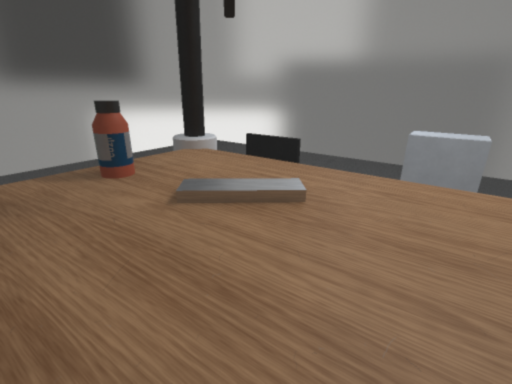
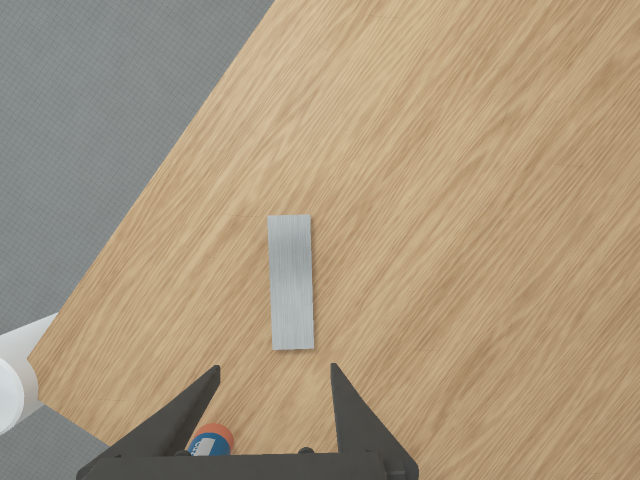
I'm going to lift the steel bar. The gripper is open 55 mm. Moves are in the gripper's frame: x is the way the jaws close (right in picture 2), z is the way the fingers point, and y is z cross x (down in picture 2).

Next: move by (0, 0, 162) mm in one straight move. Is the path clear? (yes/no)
yes
